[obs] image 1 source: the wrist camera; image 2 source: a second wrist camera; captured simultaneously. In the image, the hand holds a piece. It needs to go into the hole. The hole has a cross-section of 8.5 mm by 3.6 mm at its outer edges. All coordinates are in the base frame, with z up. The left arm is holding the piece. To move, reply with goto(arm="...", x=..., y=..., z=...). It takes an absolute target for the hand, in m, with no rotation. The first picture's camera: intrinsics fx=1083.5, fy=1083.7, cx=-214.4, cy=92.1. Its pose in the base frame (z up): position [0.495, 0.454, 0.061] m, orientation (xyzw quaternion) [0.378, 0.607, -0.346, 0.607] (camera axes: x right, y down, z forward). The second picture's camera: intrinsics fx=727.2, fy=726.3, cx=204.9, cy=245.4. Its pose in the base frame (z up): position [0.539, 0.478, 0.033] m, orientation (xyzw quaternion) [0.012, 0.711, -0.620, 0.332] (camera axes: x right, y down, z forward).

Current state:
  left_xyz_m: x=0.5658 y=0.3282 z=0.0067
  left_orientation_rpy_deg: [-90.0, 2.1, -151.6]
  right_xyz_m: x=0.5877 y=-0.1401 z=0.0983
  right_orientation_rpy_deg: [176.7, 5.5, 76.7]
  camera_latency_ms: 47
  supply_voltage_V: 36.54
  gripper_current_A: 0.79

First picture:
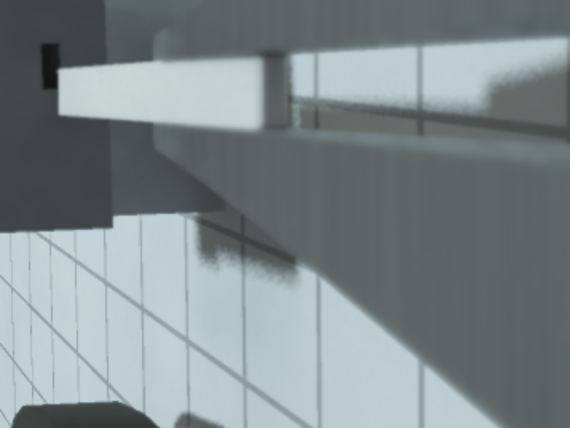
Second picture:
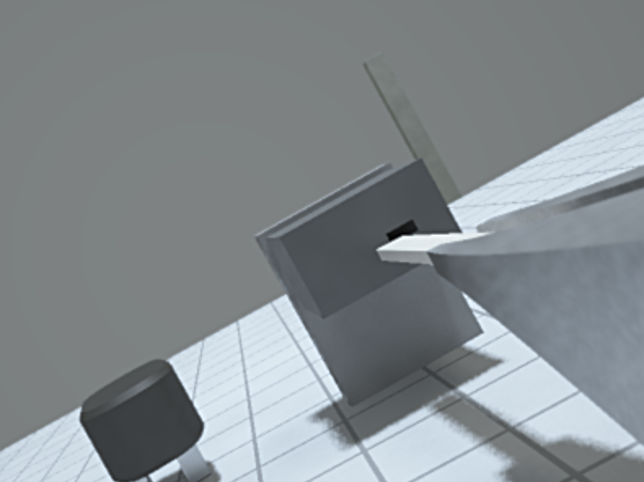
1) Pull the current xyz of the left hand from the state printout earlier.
x=0.5658 y=0.3282 z=0.0067
